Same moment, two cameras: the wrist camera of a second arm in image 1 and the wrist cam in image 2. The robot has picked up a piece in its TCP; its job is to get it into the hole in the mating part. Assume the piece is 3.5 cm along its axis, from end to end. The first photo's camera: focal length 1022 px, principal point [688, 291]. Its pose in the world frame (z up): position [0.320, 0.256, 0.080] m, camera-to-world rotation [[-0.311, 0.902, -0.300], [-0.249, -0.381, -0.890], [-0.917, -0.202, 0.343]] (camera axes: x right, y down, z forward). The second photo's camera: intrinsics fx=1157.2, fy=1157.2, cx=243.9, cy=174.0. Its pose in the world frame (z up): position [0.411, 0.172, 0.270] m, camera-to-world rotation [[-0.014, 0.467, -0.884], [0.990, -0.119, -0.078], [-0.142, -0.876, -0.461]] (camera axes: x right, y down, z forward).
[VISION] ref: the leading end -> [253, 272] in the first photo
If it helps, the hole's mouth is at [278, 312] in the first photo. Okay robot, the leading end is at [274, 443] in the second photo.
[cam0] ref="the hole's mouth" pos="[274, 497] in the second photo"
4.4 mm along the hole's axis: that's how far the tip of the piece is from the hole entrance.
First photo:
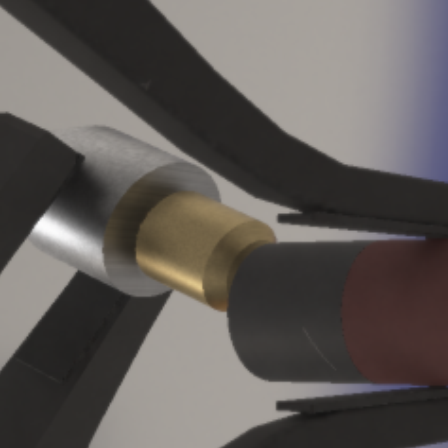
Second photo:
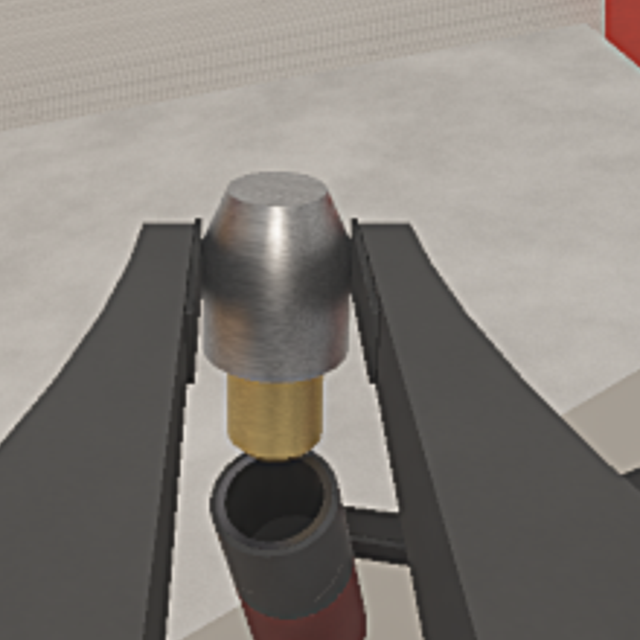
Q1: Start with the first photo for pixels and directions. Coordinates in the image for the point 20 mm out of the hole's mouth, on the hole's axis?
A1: [145, 312]
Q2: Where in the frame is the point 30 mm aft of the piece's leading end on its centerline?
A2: [71, 185]
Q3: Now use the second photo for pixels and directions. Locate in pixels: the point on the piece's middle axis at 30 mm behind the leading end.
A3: [276, 225]
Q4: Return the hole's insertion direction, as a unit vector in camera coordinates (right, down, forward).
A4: [0.18, 0.75, 0.63]
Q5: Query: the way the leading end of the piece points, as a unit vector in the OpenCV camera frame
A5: [0.00, 0.94, 0.34]
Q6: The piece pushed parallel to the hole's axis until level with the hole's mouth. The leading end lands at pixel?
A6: [280, 464]
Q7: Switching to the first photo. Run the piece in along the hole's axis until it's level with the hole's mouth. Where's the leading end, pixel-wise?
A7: [283, 271]
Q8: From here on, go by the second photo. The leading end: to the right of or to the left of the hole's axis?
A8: right
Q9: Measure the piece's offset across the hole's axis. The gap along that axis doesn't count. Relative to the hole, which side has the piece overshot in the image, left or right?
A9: Right
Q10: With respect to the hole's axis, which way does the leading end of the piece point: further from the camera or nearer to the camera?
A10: nearer
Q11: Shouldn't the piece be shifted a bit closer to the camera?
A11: Yes
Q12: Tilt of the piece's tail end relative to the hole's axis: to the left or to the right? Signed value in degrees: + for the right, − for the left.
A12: 13
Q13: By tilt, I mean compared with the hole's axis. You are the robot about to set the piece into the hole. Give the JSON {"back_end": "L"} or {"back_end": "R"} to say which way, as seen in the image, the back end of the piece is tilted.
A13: {"back_end": "R"}
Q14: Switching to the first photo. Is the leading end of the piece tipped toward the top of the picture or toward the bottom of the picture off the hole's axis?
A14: down
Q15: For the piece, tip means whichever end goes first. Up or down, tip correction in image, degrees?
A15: Up 23°
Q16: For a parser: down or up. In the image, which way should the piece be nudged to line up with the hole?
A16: down
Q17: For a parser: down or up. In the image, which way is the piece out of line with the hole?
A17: up
